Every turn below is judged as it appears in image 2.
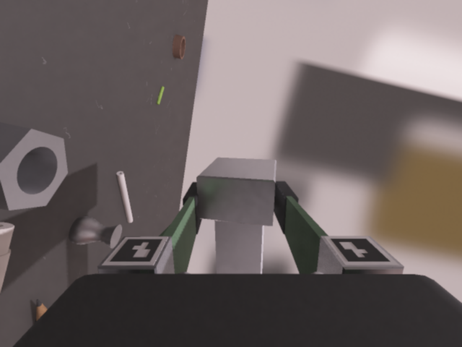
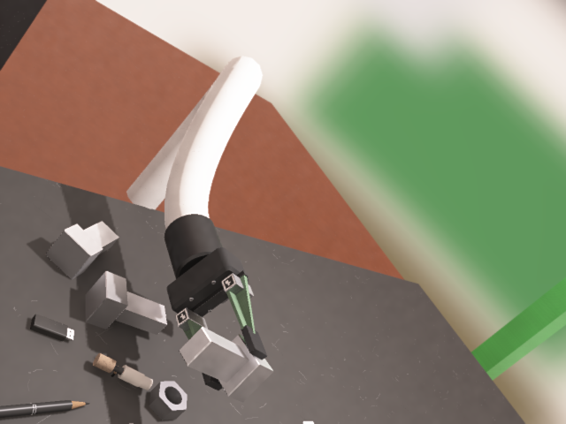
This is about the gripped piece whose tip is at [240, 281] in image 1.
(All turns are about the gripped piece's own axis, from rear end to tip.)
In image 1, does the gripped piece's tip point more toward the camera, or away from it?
away
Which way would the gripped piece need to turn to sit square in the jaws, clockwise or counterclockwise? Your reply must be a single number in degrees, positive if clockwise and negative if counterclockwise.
12
